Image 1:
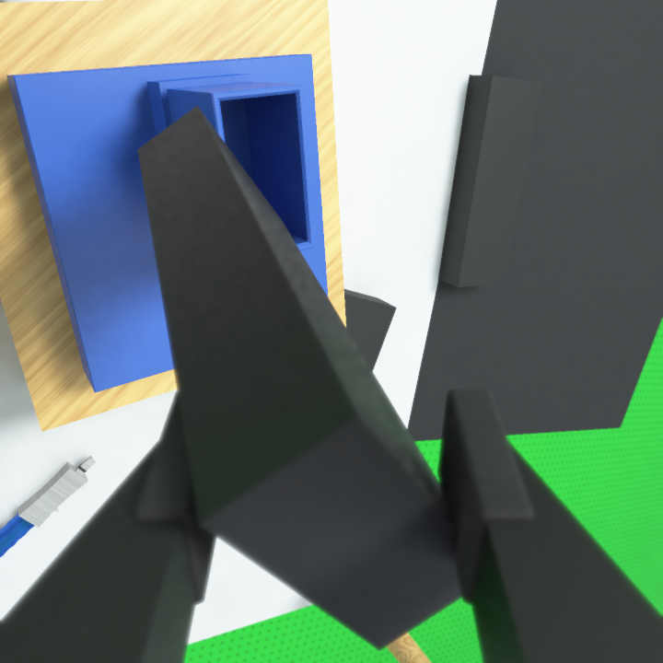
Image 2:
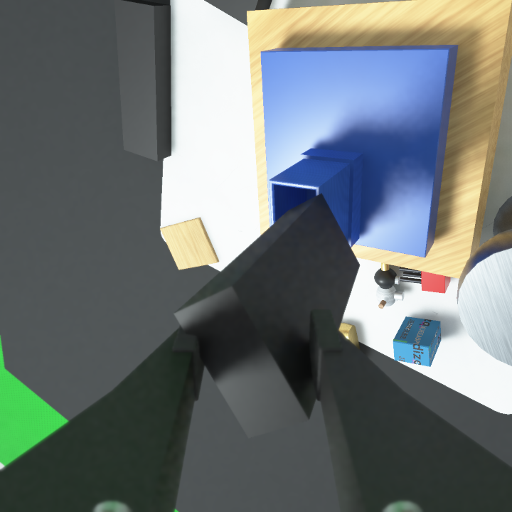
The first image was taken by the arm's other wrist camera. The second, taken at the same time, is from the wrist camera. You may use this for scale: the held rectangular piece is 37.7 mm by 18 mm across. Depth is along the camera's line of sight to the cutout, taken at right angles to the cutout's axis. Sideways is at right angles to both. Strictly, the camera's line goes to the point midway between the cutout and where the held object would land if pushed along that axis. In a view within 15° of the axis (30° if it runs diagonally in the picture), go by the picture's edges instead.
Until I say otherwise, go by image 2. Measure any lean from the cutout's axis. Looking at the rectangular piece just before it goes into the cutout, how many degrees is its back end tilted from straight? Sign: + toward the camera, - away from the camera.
+16.3°
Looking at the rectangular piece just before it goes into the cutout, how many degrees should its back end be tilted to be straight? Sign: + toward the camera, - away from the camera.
-16.3°
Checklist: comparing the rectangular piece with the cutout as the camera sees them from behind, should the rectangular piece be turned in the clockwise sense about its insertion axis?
Yes
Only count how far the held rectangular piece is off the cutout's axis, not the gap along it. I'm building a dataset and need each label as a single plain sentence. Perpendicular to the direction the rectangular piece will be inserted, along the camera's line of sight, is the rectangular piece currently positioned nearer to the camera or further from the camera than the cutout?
It is positioned nearer to the camera.
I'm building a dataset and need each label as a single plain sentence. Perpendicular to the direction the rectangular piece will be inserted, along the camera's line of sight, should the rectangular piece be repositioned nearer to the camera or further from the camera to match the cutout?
It should be repositioned further from the camera.
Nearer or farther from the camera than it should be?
nearer
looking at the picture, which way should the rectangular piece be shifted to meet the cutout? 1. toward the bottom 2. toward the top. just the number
2
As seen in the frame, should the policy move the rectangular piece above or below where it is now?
Above
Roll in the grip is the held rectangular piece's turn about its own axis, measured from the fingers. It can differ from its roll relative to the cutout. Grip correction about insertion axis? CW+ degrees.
+30.7°
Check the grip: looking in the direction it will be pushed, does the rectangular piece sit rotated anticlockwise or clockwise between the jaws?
It sits rotated anticlockwise between the jaws.
